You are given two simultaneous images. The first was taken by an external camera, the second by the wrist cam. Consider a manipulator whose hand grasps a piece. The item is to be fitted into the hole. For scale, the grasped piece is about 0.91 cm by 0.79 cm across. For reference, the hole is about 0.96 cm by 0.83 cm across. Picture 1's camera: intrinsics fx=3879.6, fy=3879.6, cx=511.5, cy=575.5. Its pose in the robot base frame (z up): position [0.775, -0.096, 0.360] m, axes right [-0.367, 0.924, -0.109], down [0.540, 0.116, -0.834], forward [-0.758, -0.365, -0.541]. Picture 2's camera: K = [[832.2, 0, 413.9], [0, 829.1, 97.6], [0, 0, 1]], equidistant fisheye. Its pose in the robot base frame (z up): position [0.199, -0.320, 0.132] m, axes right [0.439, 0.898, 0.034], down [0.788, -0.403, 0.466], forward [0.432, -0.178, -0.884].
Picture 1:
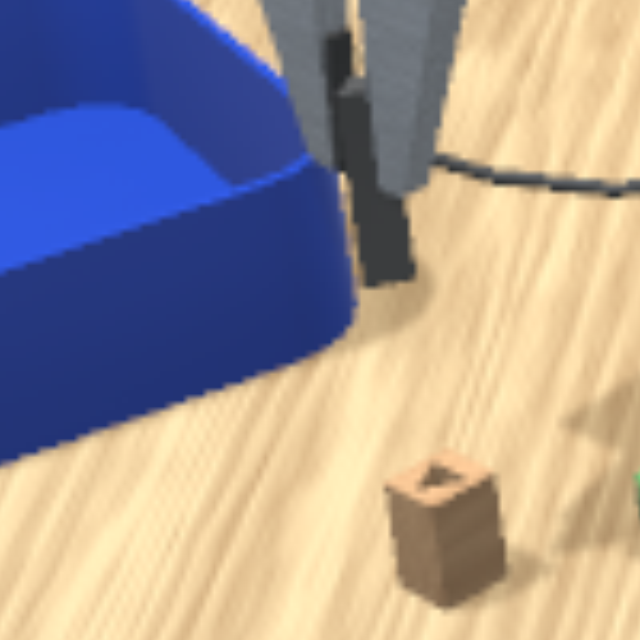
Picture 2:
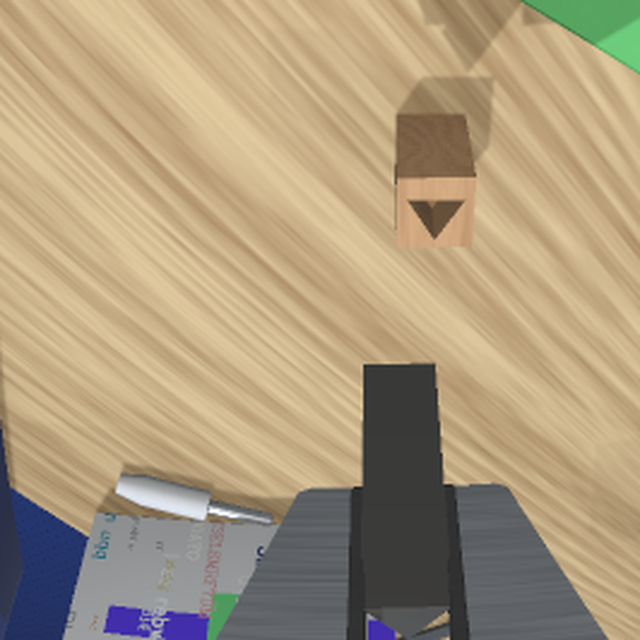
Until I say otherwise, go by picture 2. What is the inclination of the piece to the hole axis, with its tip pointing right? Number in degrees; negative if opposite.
0

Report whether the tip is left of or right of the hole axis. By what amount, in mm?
Left, 6.6 mm

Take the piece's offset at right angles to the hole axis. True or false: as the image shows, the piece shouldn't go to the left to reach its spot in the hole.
True
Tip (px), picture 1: [387, 278]
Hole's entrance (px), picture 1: [439, 477]
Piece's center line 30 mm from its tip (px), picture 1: [363, 115]
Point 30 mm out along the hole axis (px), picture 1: [417, 322]
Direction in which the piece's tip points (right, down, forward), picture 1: [0.11, 0.83, 0.54]
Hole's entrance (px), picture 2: [435, 213]
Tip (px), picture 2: [399, 375]
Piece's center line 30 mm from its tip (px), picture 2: [406, 575]
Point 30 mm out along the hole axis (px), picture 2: [447, 342]
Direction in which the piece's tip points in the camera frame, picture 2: [-0.03, -0.47, 0.88]
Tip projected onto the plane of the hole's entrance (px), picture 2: [395, 214]
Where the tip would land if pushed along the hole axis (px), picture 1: [414, 464]
